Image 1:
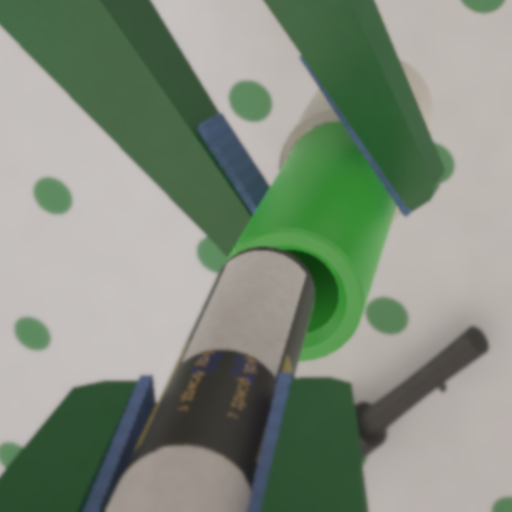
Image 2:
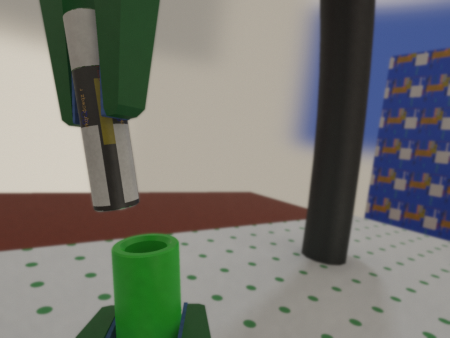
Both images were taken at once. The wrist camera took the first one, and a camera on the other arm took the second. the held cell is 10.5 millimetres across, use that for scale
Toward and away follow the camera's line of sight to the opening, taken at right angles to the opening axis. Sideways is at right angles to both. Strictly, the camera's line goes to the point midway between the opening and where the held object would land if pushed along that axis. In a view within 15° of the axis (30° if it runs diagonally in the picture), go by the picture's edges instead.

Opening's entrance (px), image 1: (290, 297)
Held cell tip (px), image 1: (265, 291)
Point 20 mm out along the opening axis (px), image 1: (239, 411)
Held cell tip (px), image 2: (117, 206)
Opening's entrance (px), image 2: (146, 243)
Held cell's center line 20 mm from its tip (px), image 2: (104, 123)
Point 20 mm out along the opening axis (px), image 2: (142, 168)
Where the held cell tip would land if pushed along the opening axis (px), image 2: (120, 252)
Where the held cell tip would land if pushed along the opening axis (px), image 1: (292, 237)
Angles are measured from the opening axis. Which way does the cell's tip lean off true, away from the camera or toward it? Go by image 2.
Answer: Toward
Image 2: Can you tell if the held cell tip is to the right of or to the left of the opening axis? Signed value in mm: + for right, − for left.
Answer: -6.4
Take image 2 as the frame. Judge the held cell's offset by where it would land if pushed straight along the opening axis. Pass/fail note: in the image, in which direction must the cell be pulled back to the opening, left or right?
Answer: Right
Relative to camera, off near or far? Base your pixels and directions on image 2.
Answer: Near
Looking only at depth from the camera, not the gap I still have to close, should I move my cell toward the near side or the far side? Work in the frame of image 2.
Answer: Toward the far side.
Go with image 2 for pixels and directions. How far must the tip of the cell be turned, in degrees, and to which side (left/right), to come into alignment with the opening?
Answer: 5 degrees, left
